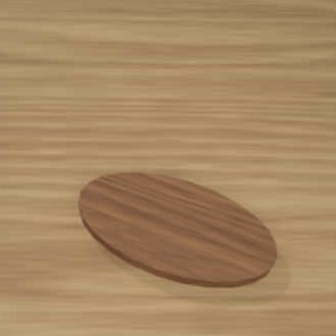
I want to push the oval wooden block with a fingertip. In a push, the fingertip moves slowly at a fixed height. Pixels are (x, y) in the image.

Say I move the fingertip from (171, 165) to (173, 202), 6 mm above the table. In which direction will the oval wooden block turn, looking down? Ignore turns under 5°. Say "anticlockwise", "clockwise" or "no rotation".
no rotation

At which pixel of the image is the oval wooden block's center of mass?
(174, 227)
